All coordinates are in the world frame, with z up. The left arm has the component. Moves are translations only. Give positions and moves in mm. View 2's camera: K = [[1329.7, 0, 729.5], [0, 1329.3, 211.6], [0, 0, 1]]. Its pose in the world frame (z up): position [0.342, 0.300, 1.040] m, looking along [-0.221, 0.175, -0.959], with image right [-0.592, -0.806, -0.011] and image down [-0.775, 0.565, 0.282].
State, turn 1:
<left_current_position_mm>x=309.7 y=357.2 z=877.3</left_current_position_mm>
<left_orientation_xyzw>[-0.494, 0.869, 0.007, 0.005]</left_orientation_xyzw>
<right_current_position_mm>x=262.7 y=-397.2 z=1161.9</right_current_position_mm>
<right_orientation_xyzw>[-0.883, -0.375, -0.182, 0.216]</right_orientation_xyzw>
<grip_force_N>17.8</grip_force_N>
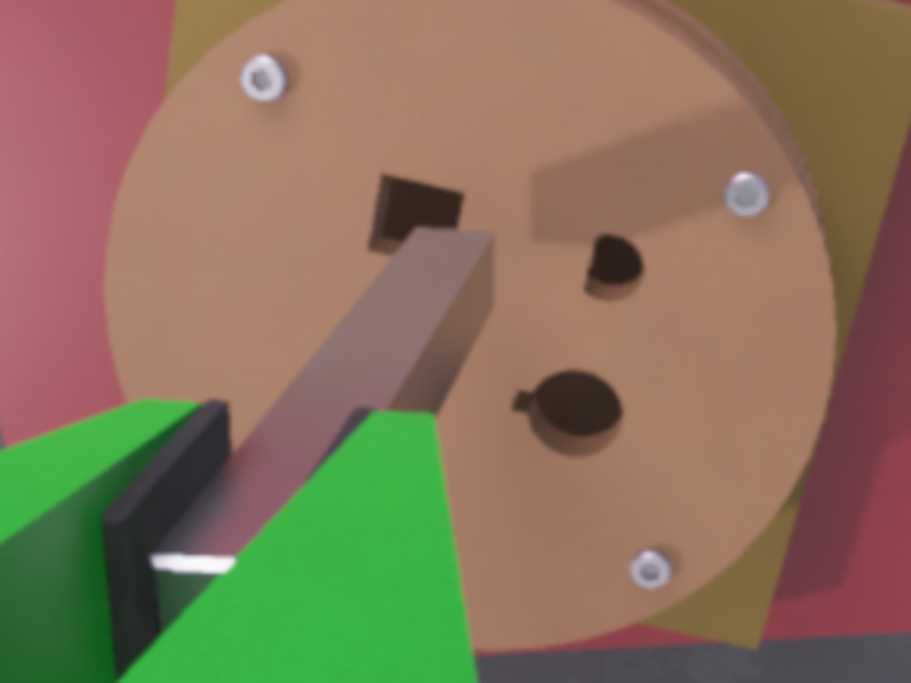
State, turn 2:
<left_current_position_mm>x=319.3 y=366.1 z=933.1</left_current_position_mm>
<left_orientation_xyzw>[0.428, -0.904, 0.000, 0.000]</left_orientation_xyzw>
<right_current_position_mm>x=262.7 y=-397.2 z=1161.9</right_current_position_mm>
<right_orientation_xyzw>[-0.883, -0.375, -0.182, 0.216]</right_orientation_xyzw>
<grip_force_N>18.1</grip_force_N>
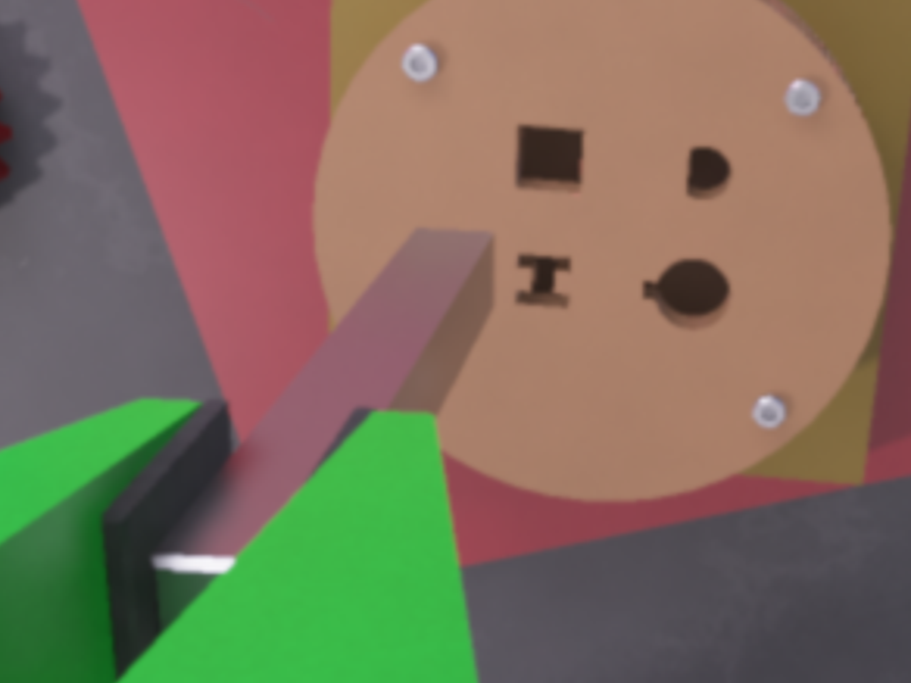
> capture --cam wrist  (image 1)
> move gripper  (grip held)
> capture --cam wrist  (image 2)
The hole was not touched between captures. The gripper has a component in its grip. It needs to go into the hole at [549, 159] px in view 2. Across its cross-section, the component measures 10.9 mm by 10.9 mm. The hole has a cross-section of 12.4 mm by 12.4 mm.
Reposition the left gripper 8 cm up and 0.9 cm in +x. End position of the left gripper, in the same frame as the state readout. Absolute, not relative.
x=328.3 y=366.1 z=1013.1
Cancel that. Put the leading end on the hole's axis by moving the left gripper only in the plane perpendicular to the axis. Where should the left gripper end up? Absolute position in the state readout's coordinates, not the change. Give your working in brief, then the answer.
Now at x=319.3 y=366.1 z=933.1
Move by x=-3.3 y=-1.9 z=0.0
x: 319.3 - 3.3 = 316.0
y: 366.1 - 1.9 = 364.2
z: 933.1 + 0.0 = 933.1
So: x=316.0 y=364.2 z=933.1
